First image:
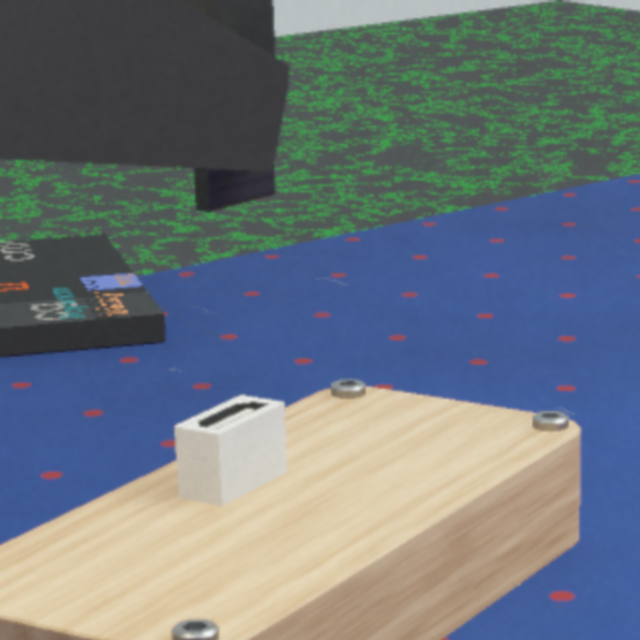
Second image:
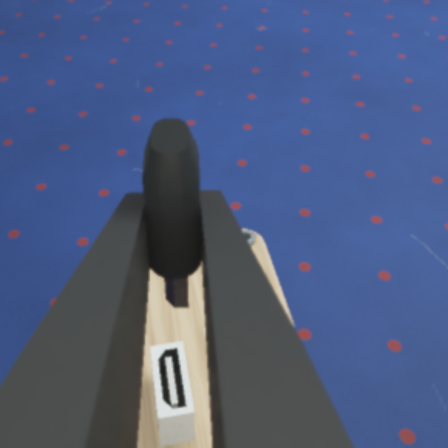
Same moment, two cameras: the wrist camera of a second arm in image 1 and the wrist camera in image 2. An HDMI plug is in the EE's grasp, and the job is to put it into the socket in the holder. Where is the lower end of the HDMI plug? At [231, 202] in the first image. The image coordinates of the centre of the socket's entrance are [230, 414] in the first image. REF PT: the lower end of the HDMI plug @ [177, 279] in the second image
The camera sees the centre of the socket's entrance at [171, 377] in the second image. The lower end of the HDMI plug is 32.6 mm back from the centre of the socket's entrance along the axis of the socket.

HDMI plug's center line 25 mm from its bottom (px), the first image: [222, 26]
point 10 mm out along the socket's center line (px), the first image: [226, 350]
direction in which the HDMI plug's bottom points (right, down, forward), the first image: [0.00, 0.93, 0.38]
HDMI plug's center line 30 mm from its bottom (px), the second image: [171, 161]
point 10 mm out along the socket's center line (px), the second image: [169, 350]
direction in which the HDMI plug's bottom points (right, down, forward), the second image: [0.02, 0.86, 0.52]
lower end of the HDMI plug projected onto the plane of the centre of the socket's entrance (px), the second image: [181, 376]
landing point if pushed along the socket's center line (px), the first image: [242, 417]
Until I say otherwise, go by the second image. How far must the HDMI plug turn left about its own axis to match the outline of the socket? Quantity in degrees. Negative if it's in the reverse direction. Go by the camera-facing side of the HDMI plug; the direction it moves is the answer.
-8
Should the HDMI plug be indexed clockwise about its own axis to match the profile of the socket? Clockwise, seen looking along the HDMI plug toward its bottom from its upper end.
no
